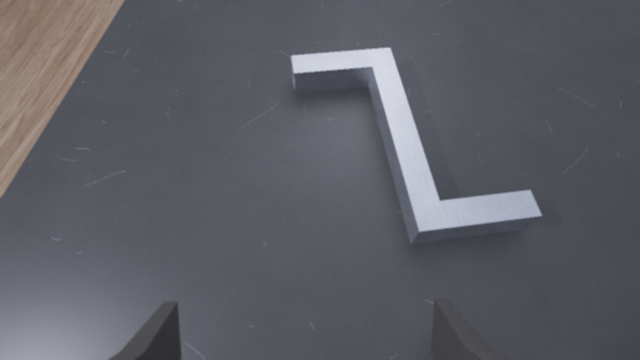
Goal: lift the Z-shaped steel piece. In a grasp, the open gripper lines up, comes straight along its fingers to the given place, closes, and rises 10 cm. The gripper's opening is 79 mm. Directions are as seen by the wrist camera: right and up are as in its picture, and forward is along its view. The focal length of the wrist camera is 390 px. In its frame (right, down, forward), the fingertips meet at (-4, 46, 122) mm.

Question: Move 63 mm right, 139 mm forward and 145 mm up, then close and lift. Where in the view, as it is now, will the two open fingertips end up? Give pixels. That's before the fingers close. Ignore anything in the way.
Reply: (349, 33) and (465, 34)

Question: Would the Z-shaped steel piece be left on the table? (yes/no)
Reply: yes

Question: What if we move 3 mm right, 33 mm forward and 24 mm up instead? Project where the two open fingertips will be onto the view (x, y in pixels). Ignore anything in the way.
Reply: (218, 236) and (416, 235)

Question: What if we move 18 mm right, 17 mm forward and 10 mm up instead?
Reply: (247, 283) and (467, 281)

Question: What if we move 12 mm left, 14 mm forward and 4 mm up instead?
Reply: (160, 302) and (387, 299)

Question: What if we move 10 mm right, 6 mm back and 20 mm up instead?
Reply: (206, 270) and (472, 267)
